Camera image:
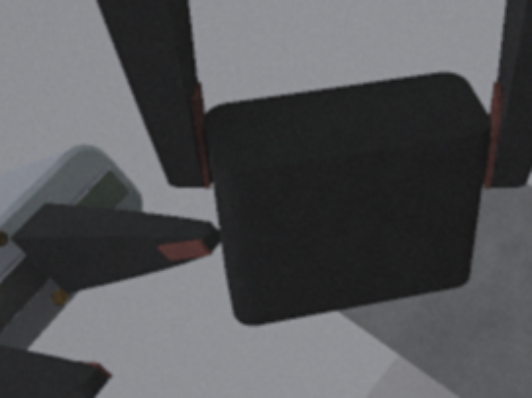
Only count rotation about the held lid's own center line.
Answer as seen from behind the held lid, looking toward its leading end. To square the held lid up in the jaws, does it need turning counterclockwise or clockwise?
Clockwise
